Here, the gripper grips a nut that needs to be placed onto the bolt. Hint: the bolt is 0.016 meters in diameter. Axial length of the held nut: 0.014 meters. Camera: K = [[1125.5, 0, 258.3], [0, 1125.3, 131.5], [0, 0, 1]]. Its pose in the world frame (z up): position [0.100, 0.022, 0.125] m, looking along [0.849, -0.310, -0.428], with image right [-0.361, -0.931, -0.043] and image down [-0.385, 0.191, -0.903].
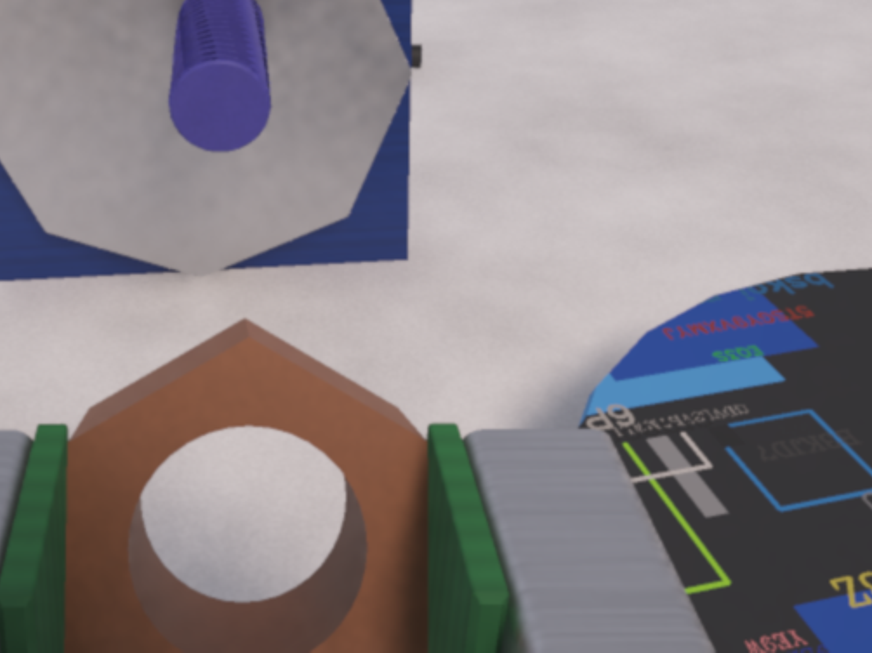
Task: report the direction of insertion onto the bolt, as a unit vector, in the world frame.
[0.94, -0.33, 0.00]

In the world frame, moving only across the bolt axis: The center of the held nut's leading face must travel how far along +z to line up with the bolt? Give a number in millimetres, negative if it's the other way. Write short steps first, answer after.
Move right ≈ -2.1 mm, along [-0.33, -0.94, -0.05]
Move farther from the camera ≈ 2.5 mm, along [0.02, 0.04, -1.00]
z: -2.1 × -0.05 + 2.5 × -1.0 = -2.4 mm
Answer: -2.4

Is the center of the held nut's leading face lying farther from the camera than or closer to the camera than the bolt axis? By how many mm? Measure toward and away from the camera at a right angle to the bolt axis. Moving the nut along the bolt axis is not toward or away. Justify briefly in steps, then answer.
Leading end at (243, 497), bolt at (220, 108)
Gap along the axis ≈ 84.7 mm
Pushed straight on, it lands at (233, 92)
Its miss has a component of 15.2 px closer to the camera
Scale that way ≈ 6.05 px/mm
Offset = 15.2 / 6.05 = 2.5 mm
Answer: closer, 2.5 mm

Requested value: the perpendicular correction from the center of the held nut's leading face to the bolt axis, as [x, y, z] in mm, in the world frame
[0.7, 2.1, -2.4]

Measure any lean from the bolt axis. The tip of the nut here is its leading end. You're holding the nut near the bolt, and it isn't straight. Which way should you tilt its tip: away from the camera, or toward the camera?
toward
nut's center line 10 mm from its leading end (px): (246, 532)
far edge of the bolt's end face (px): (220, 151)
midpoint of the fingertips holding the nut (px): (246, 519)
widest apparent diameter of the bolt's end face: 95 px
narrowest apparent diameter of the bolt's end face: 86 px
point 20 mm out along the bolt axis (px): (219, 168)
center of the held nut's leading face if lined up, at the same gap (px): (218, 520)
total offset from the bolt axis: 3.3 mm
